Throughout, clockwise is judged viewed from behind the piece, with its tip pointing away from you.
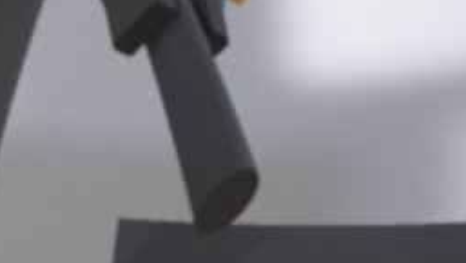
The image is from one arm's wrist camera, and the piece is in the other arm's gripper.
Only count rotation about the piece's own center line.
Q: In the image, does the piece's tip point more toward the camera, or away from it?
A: toward
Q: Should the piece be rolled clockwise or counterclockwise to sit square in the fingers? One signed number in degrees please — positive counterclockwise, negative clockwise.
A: 17
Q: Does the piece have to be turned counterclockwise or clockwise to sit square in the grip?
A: counterclockwise
